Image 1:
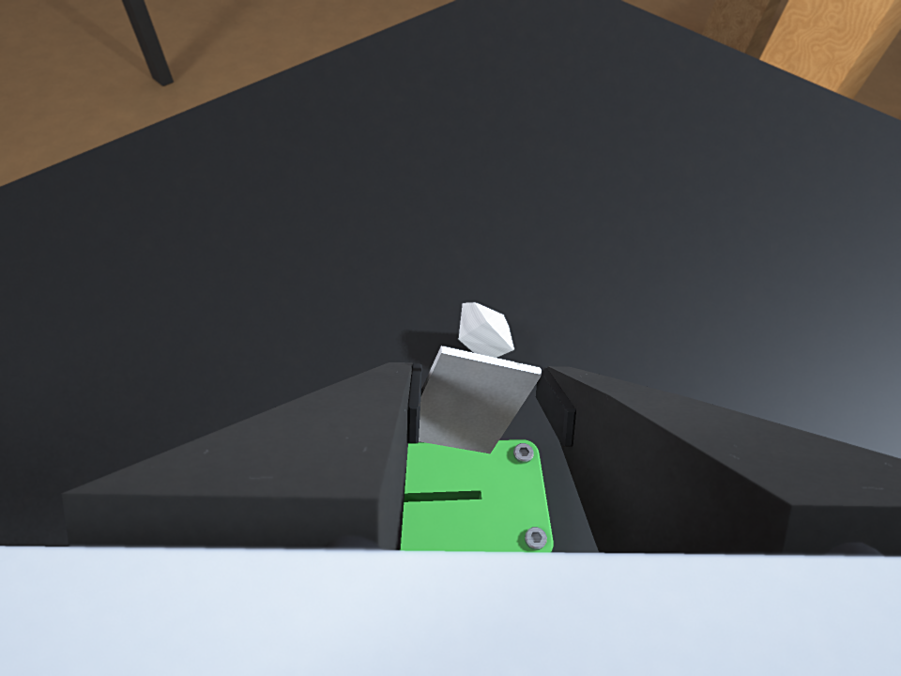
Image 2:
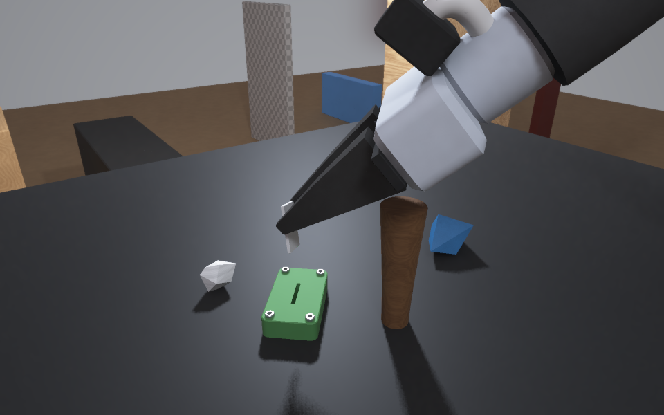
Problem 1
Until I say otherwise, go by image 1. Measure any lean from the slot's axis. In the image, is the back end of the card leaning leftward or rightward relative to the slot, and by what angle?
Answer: Rightward, 15°
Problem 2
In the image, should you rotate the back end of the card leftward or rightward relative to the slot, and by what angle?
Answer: Leftward, 15°
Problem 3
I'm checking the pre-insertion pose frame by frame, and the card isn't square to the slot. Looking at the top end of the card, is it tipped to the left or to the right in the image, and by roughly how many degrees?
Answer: To the right, about 15°
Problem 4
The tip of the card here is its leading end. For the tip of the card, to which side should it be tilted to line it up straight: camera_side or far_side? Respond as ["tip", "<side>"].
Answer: ["tip", "far_side"]
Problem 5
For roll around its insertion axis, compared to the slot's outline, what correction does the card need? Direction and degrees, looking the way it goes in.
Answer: Counterclockwise 3°
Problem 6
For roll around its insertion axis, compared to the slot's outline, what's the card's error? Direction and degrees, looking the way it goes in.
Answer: Clockwise 3°
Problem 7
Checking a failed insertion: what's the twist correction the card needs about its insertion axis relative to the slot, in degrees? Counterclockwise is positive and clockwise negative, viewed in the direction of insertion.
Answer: 3°
